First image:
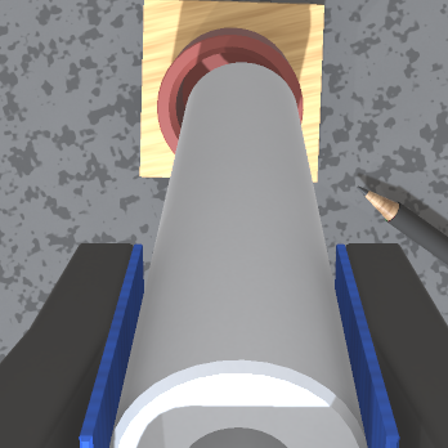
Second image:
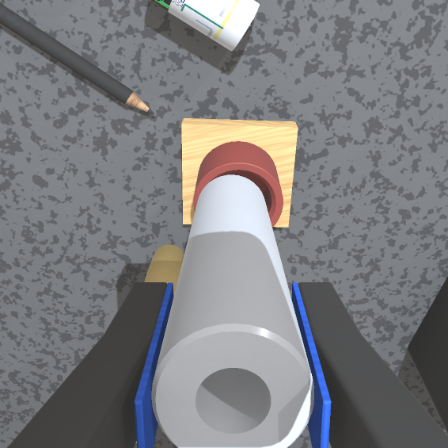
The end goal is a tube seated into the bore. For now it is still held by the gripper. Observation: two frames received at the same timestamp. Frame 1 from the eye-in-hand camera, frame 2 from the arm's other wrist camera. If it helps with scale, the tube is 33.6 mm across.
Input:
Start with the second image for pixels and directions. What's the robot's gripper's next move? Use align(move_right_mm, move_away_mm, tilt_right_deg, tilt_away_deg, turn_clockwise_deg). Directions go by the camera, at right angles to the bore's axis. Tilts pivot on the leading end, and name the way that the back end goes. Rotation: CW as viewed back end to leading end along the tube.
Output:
align(3.5, 1.2, -1, 11, 0)
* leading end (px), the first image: (241, 115)
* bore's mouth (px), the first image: (230, 107)
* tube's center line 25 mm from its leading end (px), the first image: (241, 153)
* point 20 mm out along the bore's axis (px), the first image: (229, 122)
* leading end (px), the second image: (231, 208)
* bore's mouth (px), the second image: (238, 204)
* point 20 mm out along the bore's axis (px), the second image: (238, 226)
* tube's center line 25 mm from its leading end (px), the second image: (231, 228)
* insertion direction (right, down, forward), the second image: [0.00, -0.36, 0.93]
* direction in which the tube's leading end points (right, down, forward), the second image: [-0.01, -0.18, 0.98]
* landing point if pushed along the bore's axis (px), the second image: (231, 202)
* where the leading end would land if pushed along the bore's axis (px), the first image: (241, 111)
